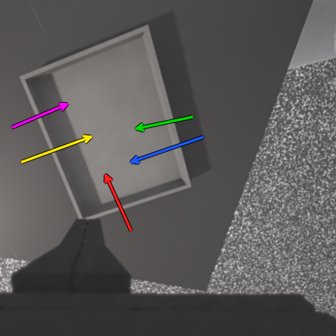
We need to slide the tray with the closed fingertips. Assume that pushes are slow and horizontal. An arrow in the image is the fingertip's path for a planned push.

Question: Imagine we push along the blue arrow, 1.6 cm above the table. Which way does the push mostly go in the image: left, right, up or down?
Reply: left

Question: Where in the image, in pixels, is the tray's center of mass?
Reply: (110, 133)

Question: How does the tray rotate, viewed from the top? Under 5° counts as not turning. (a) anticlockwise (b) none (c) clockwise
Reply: c
